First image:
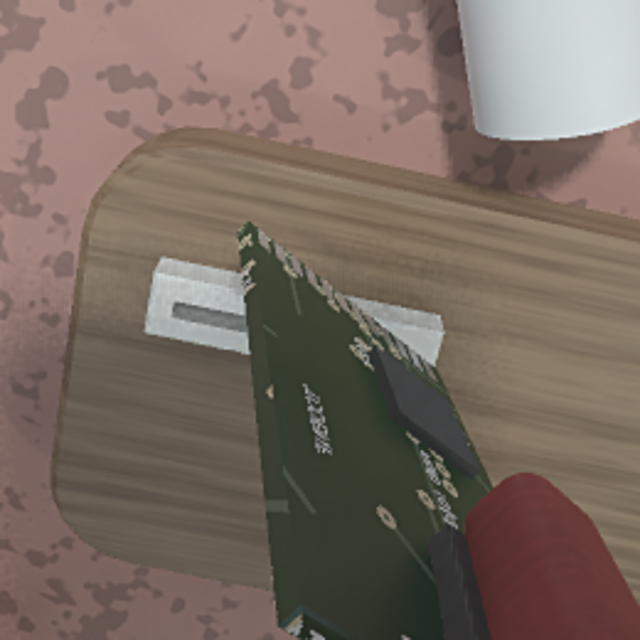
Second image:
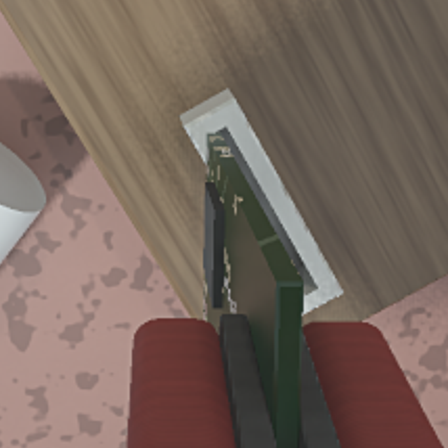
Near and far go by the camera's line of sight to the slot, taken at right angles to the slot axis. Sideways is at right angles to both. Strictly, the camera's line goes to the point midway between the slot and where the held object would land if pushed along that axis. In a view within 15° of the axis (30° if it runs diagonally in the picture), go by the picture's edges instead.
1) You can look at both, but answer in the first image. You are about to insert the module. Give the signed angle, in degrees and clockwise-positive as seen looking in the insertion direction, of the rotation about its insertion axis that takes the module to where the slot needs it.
-30.6°
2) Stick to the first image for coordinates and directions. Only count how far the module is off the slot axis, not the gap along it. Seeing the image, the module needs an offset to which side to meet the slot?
The left
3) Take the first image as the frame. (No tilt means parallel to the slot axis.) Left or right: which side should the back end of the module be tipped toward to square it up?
Left
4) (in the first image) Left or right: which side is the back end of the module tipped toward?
Right
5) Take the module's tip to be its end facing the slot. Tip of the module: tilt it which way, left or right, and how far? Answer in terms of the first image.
9.2° to the right
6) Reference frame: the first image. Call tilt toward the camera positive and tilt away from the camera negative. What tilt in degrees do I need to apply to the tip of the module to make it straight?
-1.8°
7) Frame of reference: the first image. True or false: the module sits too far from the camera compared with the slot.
False
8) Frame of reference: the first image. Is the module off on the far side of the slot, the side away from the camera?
No
